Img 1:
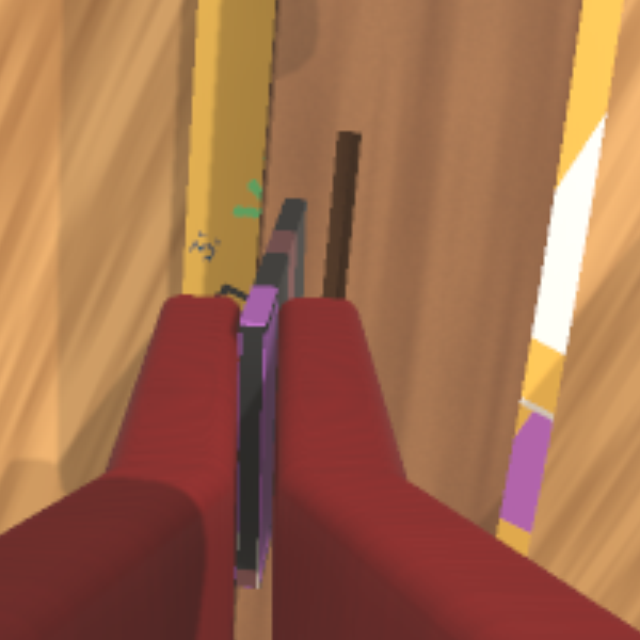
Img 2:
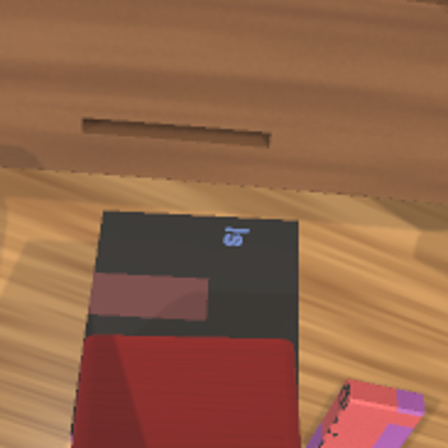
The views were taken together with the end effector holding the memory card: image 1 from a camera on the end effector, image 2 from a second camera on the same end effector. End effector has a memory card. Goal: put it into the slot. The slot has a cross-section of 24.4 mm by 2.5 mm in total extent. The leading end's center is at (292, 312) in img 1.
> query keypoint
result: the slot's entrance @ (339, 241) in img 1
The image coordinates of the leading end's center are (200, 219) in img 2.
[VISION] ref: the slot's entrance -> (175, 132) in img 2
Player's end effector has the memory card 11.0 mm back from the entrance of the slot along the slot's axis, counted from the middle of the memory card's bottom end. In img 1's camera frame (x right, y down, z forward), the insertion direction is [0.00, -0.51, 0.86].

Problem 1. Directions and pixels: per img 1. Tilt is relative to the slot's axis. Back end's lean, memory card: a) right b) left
b
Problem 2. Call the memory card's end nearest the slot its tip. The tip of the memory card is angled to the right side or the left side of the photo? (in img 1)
It is angled to the right side.
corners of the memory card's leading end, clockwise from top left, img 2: (103, 209), (298, 219), (296, 230), (104, 220)
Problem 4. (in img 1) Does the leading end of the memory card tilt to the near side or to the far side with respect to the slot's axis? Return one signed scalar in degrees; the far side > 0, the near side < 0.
1
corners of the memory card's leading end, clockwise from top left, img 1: (285, 197), (307, 198), (298, 420), (278, 418)
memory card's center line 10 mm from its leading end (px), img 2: (195, 283)
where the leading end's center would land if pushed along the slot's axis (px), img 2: (204, 164)
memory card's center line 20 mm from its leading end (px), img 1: (268, 398)
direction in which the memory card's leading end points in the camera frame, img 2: [0.06, -0.80, 0.60]
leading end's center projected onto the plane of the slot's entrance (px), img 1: (290, 272)
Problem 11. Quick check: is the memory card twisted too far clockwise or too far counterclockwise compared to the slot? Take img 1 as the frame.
counterclockwise
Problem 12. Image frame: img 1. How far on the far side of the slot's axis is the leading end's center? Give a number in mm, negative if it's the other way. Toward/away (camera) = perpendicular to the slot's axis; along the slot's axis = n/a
3
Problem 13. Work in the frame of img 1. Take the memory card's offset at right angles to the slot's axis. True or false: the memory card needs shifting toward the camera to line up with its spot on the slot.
True
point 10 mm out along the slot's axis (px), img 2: (170, 182)
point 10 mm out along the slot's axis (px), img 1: (343, 275)
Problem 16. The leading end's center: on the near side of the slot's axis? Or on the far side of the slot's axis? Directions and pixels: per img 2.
far side
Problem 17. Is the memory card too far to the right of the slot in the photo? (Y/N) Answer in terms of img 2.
Y
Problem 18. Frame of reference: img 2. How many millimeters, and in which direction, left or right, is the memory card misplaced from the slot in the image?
4 mm, right
